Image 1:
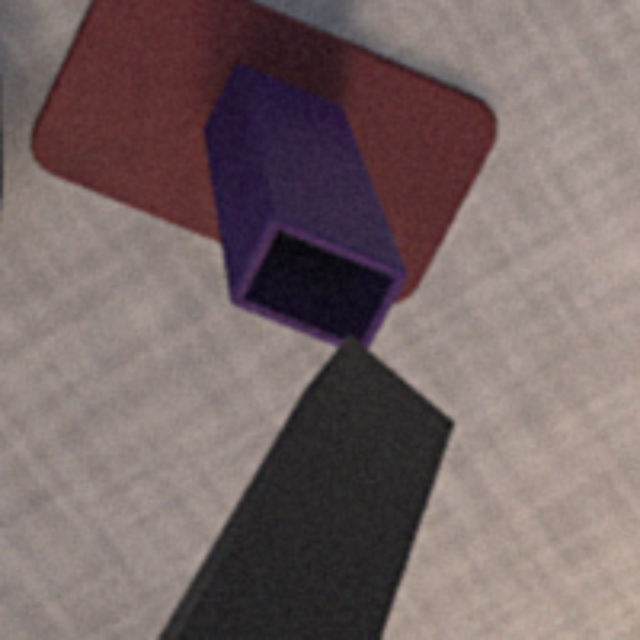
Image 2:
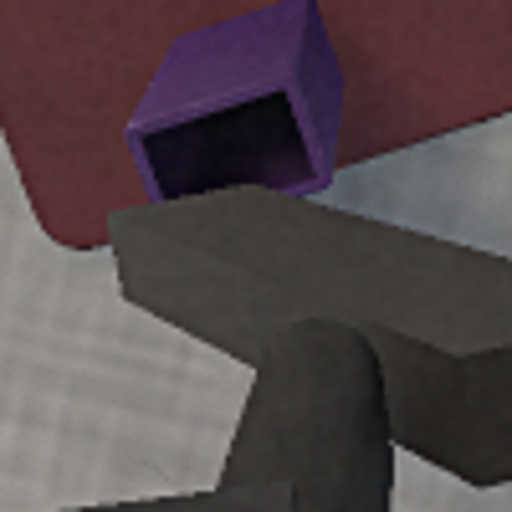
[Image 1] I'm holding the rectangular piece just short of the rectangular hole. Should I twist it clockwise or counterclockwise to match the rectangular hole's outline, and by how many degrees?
Counterclockwise, 10 degrees.
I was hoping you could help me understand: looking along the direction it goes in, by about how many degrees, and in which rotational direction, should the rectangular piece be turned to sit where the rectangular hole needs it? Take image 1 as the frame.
10° counterclockwise
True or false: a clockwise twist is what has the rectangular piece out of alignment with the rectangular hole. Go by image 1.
True
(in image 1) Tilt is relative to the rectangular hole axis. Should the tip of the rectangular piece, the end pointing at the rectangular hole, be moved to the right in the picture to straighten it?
No
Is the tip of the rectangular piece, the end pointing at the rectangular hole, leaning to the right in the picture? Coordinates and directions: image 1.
Yes
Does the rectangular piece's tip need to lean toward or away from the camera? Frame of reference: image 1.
It needs to lean toward the camera.
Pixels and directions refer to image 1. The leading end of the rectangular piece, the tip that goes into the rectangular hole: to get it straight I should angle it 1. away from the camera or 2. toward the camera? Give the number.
2
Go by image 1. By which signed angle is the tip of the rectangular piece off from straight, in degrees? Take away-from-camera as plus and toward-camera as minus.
+14°
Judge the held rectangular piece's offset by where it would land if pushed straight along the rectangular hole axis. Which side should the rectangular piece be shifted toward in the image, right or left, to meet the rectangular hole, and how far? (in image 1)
Left, 3 mm
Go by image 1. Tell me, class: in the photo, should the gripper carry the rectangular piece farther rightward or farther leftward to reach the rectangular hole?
It should carry it farther leftward.
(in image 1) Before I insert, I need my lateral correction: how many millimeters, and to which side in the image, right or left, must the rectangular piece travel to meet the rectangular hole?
3 mm, left
